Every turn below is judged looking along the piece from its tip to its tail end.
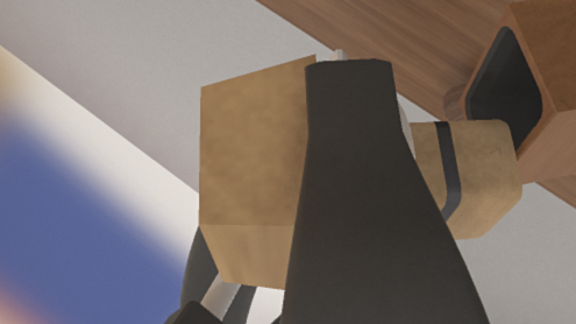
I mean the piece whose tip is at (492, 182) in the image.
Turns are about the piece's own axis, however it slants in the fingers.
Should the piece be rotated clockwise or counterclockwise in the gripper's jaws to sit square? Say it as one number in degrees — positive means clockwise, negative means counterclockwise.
8.7
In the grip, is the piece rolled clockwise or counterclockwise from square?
Counterclockwise
